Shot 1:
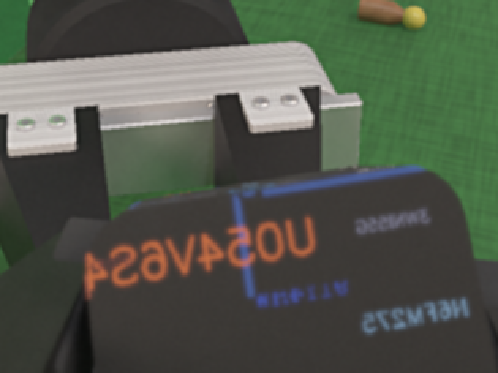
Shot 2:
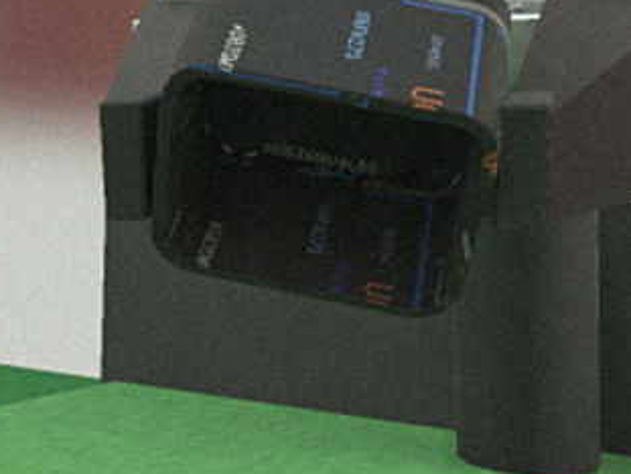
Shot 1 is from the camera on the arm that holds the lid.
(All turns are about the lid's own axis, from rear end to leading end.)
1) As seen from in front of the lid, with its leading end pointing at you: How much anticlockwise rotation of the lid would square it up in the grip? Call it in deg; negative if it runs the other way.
+14
